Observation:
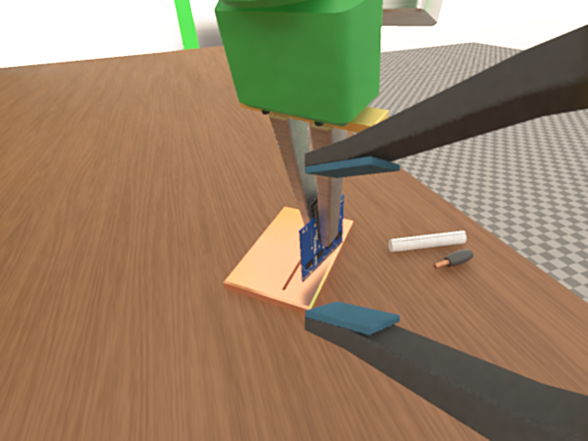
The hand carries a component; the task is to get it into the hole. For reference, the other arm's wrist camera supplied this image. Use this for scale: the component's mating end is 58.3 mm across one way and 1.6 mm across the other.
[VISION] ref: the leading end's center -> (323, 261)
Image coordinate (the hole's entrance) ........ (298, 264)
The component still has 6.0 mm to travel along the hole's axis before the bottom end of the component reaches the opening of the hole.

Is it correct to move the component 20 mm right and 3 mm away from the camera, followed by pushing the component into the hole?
No. That move goes the wrong way. Tilt the component's back end 3° toward the camera, pivoting on its leading end. Twist it 13° counterclockwise, as seen from its back end. Shift the component 20 mm left and 3 mm away from the camera. Then slide it straight in.
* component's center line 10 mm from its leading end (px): (323, 251)
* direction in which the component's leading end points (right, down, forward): [0.06, 0.84, 0.55]
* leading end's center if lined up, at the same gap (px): (298, 259)
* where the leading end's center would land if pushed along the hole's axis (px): (323, 266)
